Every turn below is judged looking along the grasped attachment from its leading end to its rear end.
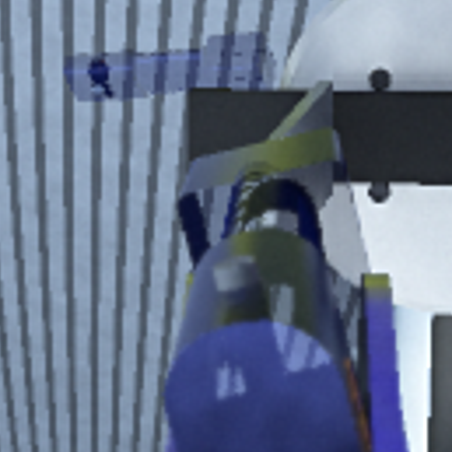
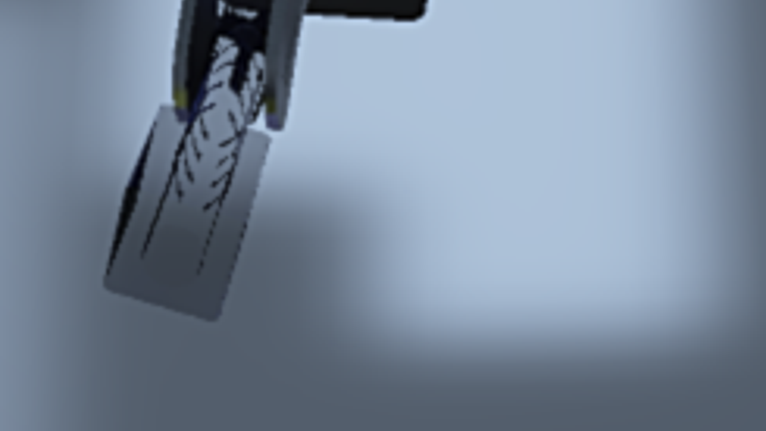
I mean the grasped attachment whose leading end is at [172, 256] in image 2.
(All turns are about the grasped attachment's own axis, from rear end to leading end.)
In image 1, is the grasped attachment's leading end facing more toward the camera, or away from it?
away
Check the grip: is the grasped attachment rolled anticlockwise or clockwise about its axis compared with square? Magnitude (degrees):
15° clockwise
